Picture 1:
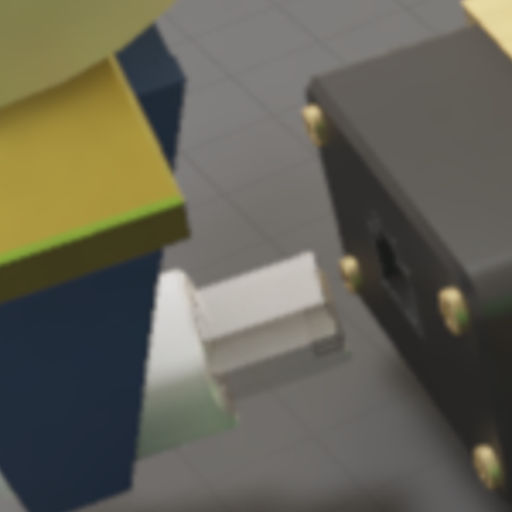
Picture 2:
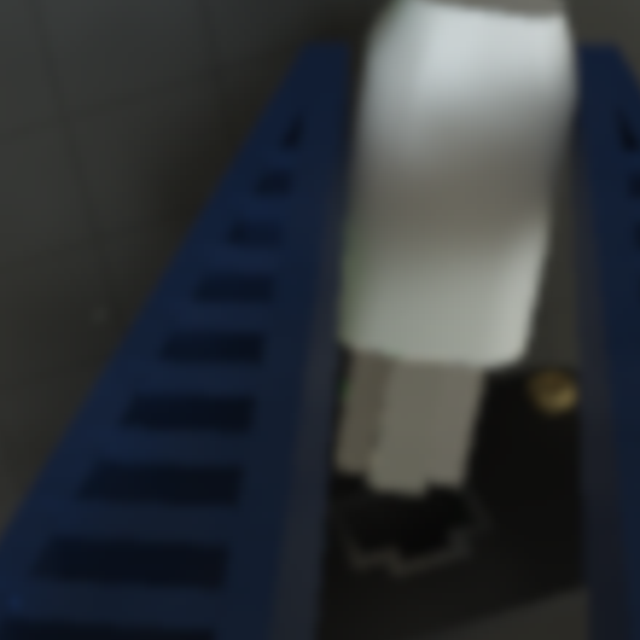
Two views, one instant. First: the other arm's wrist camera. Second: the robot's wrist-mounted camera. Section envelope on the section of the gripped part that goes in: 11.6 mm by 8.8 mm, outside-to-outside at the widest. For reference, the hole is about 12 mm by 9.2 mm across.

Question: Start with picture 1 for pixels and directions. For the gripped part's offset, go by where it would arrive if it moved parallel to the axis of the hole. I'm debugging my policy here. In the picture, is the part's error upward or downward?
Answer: Downward

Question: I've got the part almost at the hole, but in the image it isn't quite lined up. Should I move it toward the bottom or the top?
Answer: top

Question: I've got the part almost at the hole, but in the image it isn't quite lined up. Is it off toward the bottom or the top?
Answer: bottom

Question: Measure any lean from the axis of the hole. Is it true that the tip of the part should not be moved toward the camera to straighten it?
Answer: Yes
